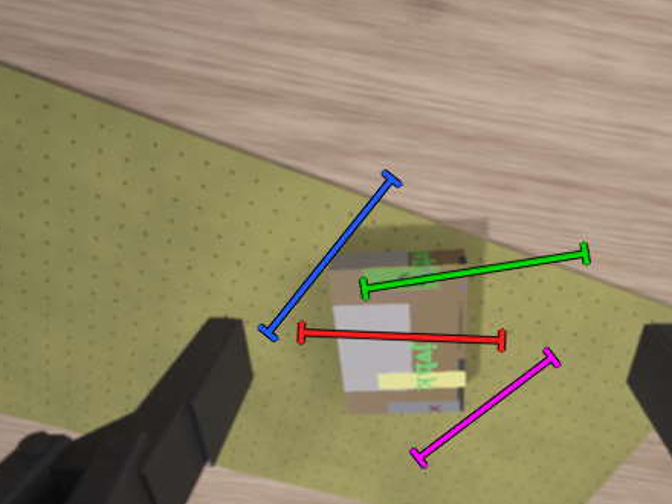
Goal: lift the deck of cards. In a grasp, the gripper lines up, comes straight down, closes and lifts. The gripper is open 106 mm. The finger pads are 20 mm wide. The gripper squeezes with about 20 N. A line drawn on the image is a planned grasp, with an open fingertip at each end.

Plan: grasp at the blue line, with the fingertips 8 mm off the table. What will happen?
A finger catches its edge, and pushes it aside.
